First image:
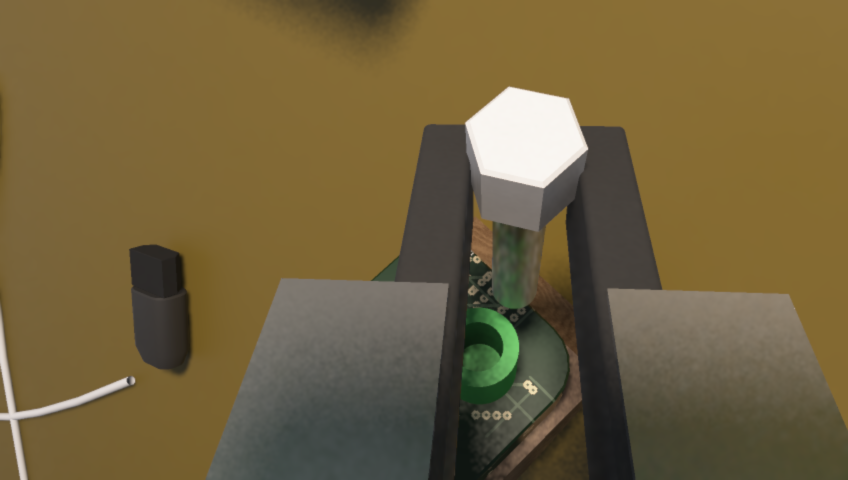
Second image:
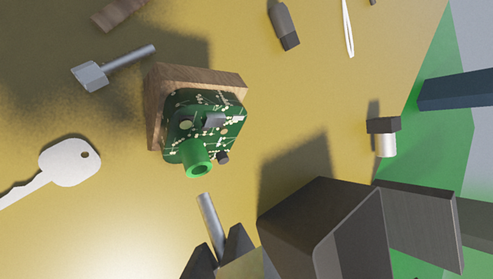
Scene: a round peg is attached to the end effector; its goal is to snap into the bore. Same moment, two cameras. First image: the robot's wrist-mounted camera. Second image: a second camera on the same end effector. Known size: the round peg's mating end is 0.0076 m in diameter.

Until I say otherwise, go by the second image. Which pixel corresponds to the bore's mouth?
(199, 170)

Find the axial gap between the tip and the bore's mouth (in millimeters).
10.4 mm

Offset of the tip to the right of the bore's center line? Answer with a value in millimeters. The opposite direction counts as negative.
-3.0

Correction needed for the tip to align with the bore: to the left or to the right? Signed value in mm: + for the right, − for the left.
3.0

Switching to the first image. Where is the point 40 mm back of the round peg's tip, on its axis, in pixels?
(523, 162)

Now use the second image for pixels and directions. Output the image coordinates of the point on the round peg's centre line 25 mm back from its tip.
(219, 241)

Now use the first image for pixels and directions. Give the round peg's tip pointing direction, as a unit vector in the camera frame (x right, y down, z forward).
[0.07, 0.44, 0.89]

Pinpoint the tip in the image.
(514, 287)

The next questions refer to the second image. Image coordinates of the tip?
(202, 195)

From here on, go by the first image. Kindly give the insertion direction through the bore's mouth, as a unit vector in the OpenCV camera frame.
[0.08, 0.38, 0.92]

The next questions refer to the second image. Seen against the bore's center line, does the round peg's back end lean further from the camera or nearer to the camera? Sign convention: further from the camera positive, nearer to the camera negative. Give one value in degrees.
3.9

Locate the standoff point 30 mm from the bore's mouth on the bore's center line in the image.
(218, 223)

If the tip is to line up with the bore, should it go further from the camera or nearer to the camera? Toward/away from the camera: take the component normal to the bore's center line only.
nearer

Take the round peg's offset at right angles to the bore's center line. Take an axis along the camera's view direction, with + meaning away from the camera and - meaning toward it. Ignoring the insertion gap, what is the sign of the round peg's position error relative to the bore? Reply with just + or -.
+

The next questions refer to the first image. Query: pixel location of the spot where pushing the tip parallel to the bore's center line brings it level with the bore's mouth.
(512, 306)

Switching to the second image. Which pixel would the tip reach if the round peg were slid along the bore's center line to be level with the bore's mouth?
(196, 179)

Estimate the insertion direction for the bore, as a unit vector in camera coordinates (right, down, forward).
[-0.41, -0.74, 0.53]

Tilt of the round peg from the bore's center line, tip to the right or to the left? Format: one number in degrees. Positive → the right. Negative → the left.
-1.3

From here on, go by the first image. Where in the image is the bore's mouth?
(478, 346)
